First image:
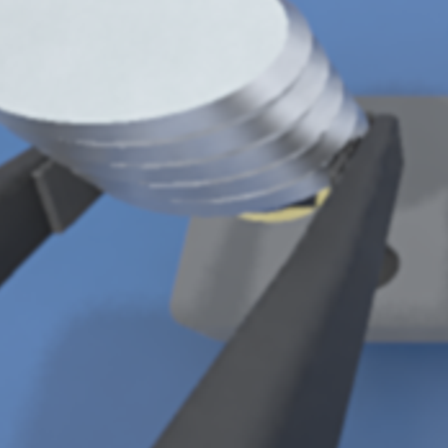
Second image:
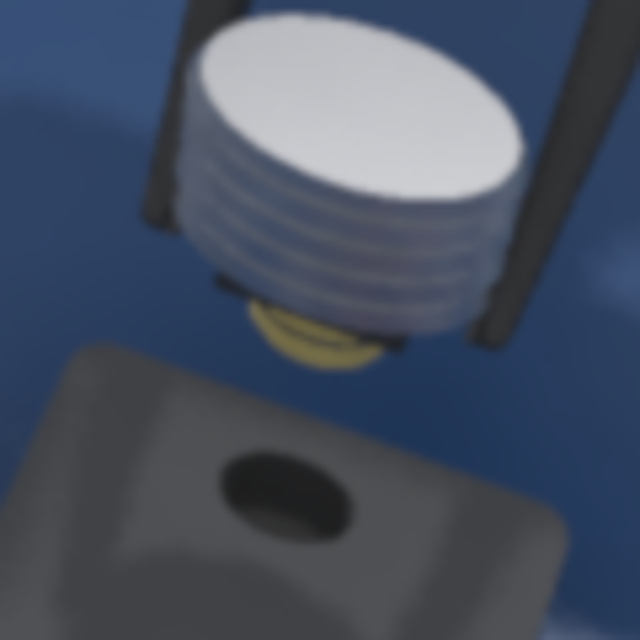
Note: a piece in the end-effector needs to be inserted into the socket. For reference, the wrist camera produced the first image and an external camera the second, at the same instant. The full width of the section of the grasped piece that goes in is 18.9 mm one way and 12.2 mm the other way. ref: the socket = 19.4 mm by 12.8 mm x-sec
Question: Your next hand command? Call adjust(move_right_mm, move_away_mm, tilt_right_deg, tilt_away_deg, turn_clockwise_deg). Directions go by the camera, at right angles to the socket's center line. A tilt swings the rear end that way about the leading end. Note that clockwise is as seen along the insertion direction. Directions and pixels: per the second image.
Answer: adjust(0.0, 0.0, 0, 0, 0)

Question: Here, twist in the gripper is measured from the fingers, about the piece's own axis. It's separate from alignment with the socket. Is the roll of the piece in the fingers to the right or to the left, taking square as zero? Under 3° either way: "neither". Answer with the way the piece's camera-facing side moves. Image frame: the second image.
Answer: neither
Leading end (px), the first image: (280, 193)
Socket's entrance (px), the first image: (354, 265)
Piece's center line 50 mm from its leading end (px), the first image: (129, 46)
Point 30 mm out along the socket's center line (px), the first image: (310, 222)
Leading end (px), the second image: (317, 331)
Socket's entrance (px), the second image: (286, 497)
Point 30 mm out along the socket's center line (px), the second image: (306, 391)
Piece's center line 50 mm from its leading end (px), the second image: (357, 117)
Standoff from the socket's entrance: 45.8 mm
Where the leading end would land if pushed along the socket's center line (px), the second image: (286, 497)
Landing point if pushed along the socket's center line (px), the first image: (355, 265)
